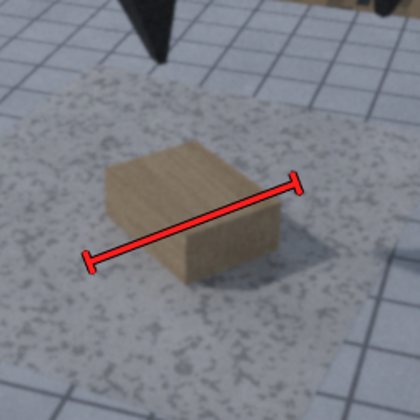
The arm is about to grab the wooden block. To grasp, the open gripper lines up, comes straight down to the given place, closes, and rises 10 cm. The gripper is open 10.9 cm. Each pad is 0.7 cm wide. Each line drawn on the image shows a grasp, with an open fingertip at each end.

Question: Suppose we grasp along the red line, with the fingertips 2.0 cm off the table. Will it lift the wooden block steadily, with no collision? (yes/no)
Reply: yes
